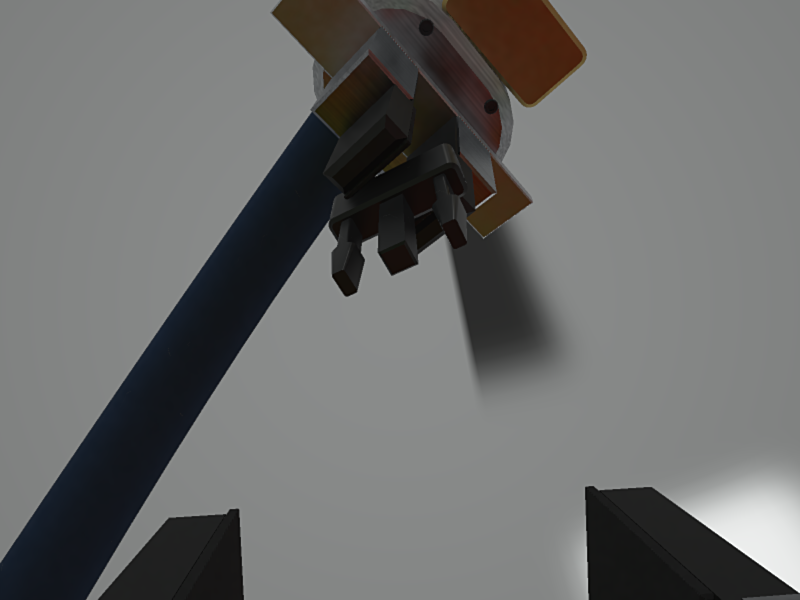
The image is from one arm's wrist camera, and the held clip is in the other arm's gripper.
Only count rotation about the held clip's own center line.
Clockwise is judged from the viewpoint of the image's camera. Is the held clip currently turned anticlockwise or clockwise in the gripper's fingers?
clockwise
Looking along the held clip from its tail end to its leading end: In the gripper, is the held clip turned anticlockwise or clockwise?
anticlockwise
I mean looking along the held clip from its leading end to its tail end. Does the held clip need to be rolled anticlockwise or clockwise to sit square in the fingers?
anticlockwise
